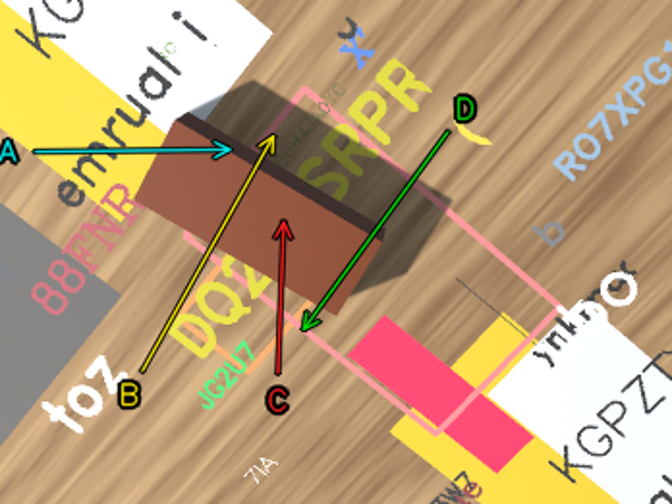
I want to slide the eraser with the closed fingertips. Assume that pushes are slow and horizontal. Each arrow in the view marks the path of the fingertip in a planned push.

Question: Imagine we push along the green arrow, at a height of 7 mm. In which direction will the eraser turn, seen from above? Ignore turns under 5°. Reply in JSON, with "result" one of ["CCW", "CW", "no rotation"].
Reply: {"result": "CW"}
